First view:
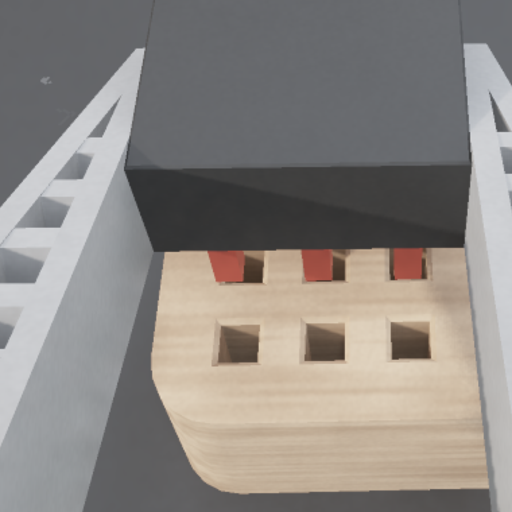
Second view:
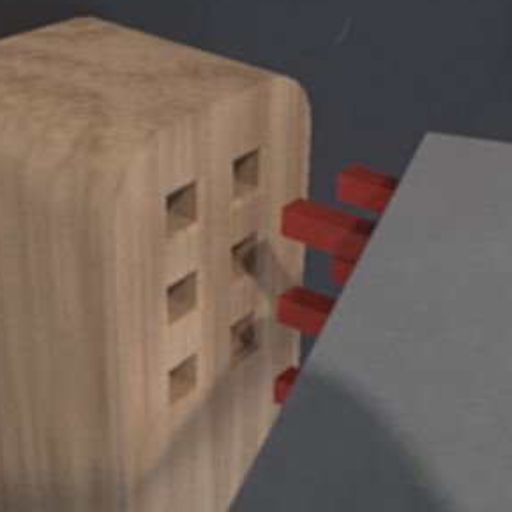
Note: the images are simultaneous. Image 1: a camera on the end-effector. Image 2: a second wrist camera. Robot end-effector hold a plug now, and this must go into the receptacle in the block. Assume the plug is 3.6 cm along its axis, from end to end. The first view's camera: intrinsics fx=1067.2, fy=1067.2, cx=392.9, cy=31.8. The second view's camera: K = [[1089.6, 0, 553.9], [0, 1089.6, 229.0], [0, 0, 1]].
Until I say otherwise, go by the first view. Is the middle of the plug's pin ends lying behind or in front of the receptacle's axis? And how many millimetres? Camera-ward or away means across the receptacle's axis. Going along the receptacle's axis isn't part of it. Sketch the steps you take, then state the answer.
The first view: leading end at (320, 229), receptacle at (325, 299)
The second view: leading end at (313, 282), receptacle at (218, 279)
Let g be the gap along the axis, d the offset away from the first view's camera, and s the offset to the right in the first view
s ≈ 0.4 mm
In the first view it looks 9.6 mm out along the axis: 0.44 g + 0.9 d = 9.6
In the second view it looks 10.9 mm out along the axis: 0.86 g + 0.37 d + 0.36 s = 10.9
Solving: g = 10.0 mm, d = 5.8 mm
Answer: 5.8 mm behind
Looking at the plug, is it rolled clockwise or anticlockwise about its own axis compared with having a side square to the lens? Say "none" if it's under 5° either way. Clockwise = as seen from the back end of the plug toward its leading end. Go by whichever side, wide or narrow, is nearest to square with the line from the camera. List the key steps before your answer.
Across its leading end, its midline runs from (221, 230) to (419, 227)
Square to the camera, that would run from (220, 241) to (418, 216)
So it's rolled about 7° clockwise
Answer: Clockwise
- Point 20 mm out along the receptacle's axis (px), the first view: (317, 230)
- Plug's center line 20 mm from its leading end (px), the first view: (311, 149)
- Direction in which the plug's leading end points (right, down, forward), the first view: [0.00, 0.64, 0.77]
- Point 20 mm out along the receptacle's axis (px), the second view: (357, 331)
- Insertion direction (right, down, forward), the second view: [-0.92, -0.30, 0.27]
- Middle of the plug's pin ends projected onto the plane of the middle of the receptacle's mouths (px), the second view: (247, 258)
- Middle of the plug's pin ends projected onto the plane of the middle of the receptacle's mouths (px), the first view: (324, 263)
